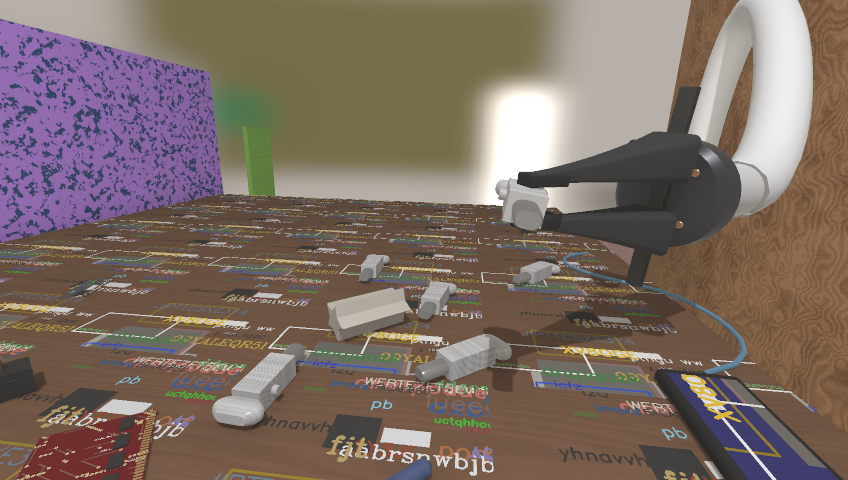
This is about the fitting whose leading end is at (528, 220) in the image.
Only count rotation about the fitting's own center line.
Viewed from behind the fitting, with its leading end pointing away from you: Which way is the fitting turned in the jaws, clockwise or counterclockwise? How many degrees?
5° counterclockwise
